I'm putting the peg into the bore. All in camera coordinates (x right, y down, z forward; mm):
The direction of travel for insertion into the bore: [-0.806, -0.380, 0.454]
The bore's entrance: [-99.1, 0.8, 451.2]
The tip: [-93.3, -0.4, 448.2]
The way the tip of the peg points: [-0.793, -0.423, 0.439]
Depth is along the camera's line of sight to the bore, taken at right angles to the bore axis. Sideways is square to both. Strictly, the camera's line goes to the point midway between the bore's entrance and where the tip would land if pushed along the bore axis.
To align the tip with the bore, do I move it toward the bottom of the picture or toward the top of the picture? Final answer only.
Down

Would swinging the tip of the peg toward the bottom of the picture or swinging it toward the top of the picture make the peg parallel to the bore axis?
Down

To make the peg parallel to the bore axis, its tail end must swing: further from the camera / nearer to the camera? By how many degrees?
Nearer, 1.2°
